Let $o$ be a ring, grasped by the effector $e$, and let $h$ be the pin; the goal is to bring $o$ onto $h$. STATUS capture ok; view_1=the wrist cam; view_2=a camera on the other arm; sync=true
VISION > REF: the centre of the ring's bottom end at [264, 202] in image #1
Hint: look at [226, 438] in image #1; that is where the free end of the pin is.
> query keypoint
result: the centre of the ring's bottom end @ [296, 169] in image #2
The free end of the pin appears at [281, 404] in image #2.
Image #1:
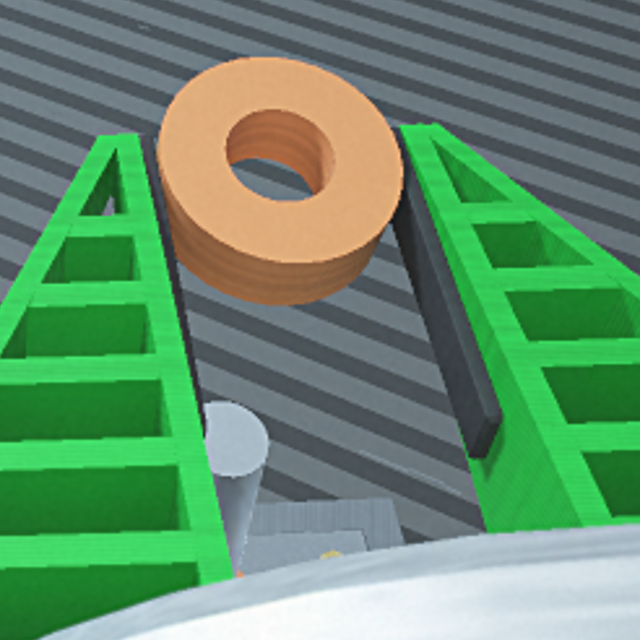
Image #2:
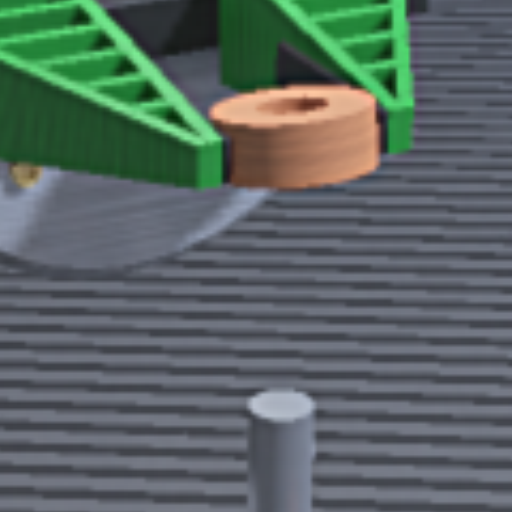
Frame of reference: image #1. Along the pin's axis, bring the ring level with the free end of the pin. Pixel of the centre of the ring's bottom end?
[221, 412]
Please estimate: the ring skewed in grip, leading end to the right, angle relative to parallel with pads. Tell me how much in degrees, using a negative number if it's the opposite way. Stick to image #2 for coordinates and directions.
1
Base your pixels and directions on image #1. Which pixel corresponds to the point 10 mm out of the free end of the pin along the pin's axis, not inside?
[237, 385]
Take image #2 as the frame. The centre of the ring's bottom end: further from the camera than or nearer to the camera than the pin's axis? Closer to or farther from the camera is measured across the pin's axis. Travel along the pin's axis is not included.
Nearer
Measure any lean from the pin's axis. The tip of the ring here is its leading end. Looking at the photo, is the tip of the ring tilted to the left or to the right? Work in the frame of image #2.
To the right.
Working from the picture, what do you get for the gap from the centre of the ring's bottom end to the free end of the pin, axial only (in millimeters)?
35.4
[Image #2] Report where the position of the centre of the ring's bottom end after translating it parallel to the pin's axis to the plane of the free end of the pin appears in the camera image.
[291, 414]
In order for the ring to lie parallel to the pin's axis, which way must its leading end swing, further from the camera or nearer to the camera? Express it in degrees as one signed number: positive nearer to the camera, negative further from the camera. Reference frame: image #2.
-8
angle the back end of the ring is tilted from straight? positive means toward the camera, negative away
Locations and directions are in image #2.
-8°
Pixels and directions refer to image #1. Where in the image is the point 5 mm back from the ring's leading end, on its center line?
[273, 173]
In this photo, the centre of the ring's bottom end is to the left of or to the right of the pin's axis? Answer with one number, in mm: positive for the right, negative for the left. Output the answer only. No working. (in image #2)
1.4
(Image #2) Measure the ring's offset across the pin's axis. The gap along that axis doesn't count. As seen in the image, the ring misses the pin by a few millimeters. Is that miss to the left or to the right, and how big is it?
To the right, 1.4 mm
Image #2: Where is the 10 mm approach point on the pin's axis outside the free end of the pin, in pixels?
[282, 338]
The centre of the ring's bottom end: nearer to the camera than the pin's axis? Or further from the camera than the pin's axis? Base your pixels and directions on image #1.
Further
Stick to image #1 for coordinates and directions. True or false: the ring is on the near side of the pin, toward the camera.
False
